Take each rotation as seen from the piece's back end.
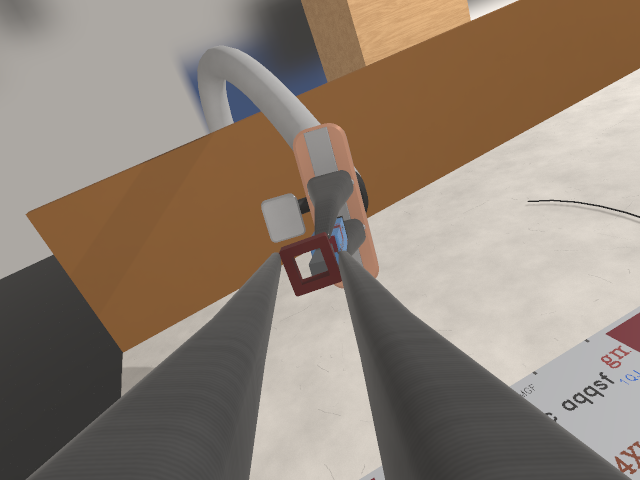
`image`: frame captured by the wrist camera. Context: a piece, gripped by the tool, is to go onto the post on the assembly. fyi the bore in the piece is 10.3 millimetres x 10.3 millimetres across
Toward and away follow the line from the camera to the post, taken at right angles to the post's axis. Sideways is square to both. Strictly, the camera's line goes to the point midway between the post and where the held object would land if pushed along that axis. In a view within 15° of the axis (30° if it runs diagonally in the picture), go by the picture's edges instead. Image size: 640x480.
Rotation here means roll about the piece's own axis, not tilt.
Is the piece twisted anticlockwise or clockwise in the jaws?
anticlockwise
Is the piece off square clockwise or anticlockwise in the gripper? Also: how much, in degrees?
anticlockwise, 19 degrees
